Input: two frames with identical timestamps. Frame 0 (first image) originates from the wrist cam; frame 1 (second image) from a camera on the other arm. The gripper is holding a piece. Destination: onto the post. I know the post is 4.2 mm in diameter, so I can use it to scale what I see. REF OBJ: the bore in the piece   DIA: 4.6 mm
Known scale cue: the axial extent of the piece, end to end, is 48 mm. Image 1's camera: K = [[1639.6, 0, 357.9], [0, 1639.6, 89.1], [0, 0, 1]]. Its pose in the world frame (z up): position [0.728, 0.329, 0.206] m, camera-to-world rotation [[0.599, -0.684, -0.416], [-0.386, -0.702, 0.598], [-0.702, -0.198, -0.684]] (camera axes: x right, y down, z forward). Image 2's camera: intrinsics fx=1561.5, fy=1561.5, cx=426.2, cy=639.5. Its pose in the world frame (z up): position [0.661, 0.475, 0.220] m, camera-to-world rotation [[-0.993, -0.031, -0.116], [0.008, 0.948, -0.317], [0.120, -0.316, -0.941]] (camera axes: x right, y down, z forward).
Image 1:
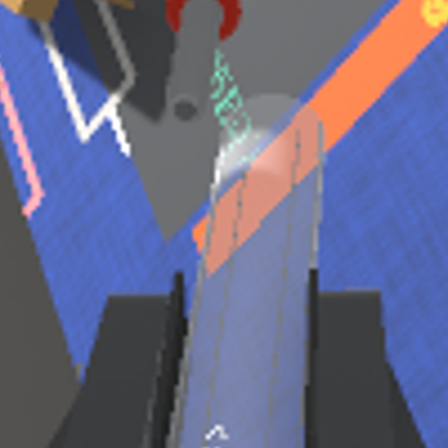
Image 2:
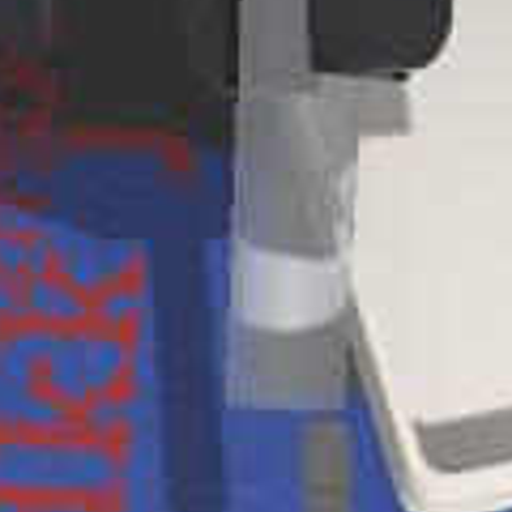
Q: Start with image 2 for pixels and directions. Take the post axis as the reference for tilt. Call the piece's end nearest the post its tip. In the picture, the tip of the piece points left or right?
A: left

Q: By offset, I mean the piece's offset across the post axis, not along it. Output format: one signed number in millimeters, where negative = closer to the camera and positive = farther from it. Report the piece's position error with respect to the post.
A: 7.7

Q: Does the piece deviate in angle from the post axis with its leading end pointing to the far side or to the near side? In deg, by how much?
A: near side, 1°
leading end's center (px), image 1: (274, 135)
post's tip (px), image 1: (185, 110)
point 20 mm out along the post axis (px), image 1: (163, 230)
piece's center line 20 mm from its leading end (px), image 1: (257, 270)
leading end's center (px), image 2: (284, 407)
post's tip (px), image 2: (326, 420)
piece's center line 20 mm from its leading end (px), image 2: (297, 144)
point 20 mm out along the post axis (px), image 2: (322, 139)
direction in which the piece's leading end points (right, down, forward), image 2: [-0.07, 0.98, 0.19]
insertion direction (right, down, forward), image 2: [0.00, 0.98, 0.21]
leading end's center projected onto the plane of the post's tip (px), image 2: (284, 413)
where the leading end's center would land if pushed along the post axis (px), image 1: (274, 132)

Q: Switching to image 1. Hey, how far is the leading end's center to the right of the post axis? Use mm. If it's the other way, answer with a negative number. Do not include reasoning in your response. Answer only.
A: 8.3
